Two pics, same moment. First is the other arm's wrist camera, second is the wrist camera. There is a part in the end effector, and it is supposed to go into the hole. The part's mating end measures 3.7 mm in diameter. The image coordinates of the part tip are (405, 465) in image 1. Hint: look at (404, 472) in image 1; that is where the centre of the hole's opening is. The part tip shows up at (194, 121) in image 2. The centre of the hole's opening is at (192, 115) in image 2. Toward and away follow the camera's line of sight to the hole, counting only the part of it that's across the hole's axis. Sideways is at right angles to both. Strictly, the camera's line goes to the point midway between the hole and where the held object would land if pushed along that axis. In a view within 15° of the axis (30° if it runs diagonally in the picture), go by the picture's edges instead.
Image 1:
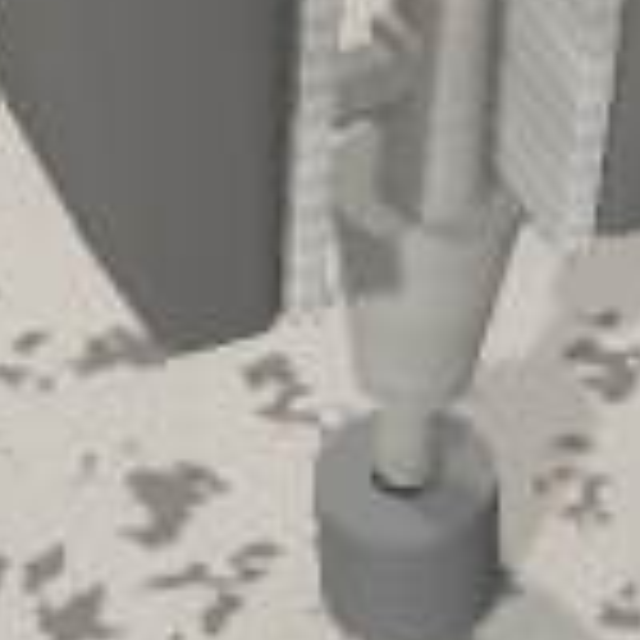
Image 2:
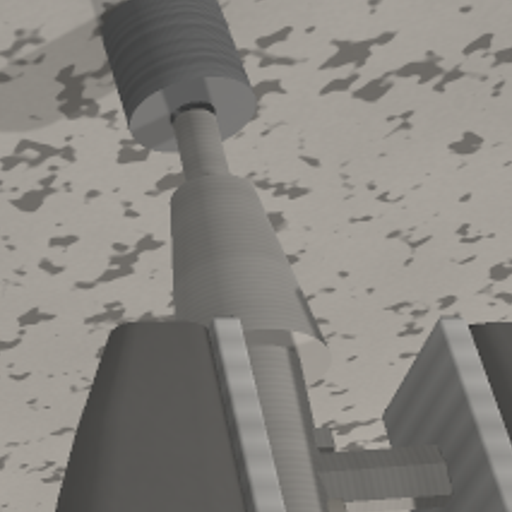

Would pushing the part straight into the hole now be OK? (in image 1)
Not yet. Swing the part's rear end 5° left, pivoting on its tip. Then slide it straight in.

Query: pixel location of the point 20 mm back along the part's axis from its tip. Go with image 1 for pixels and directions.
(425, 217)

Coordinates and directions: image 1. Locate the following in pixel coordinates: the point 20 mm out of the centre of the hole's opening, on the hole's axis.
(393, 230)

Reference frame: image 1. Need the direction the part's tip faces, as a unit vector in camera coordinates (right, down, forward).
[-0.09, 0.74, 0.67]

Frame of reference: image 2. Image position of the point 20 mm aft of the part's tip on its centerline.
(245, 332)

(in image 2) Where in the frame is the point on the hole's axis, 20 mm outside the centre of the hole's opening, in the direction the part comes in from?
(265, 326)

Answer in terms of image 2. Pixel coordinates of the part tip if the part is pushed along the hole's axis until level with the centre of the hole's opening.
(192, 115)

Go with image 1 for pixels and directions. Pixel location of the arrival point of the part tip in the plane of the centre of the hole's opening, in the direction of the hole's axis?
(405, 472)
